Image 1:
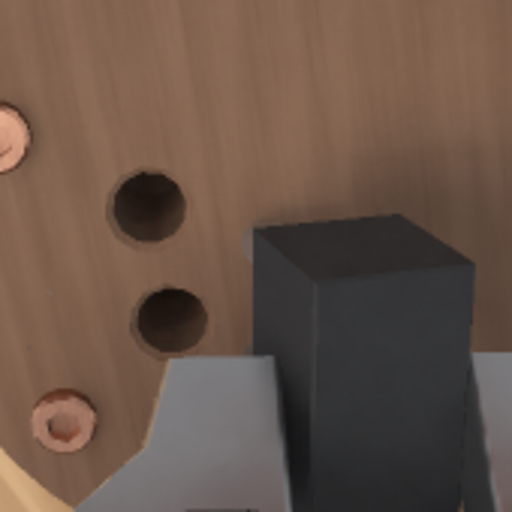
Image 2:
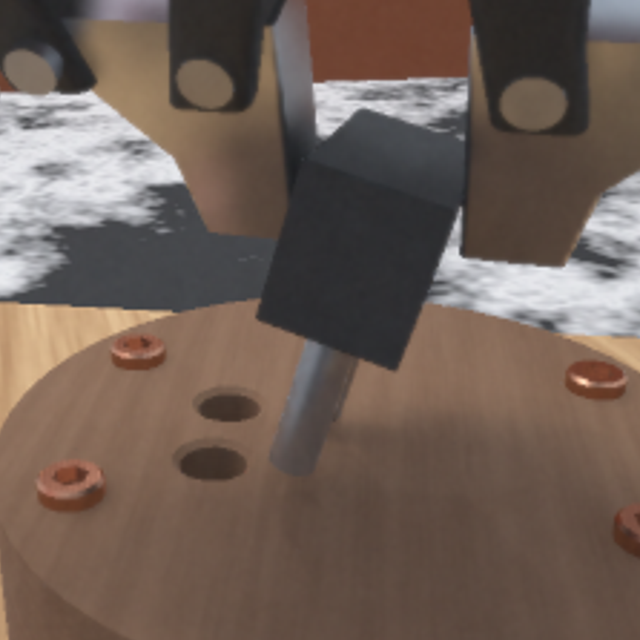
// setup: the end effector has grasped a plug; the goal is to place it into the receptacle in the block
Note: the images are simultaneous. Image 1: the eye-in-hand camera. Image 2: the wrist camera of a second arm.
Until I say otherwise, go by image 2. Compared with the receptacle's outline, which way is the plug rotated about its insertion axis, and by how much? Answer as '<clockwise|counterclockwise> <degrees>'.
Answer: clockwise 10
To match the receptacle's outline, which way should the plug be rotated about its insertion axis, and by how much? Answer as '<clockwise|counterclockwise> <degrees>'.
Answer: counterclockwise 10
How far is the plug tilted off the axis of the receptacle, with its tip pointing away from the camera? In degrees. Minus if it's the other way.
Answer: 1
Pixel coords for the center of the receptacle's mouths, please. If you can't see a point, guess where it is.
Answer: (221, 429)
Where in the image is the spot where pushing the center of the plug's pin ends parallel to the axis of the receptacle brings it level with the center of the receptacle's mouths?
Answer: (305, 456)
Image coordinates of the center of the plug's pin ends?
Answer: (306, 434)
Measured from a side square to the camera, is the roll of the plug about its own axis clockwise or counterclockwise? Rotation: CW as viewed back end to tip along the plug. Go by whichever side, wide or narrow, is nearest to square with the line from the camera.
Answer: Clockwise
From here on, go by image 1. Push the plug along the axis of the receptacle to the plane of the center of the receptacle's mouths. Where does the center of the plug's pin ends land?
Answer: (263, 291)
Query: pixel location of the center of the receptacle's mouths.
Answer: (161, 267)
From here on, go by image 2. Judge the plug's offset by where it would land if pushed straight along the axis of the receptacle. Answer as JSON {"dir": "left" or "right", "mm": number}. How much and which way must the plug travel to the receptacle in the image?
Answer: {"dir": "left", "mm": 8.9}
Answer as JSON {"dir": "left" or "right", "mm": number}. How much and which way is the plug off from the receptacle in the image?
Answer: {"dir": "right", "mm": 8.9}
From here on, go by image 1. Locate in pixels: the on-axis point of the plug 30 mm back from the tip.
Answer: (385, 422)
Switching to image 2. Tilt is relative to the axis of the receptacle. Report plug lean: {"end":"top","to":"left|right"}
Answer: {"end":"top","to":"right"}
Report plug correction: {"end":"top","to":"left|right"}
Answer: {"end":"top","to":"left"}
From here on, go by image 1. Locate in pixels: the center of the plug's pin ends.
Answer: (265, 301)
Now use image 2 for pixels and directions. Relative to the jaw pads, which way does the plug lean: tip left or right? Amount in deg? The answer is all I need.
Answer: Left, 14°
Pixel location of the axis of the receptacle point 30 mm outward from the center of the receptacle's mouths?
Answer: (220, 160)
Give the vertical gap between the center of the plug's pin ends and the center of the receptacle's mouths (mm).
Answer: 2.6 mm
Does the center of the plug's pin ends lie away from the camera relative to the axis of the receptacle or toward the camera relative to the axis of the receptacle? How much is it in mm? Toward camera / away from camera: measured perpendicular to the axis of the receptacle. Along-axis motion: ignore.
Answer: Toward, 5.3 mm
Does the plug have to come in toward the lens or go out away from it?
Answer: out
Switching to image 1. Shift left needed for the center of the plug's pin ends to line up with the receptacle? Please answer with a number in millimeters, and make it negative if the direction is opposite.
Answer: 9.8
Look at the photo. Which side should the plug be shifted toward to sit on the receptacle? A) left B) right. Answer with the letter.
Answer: A
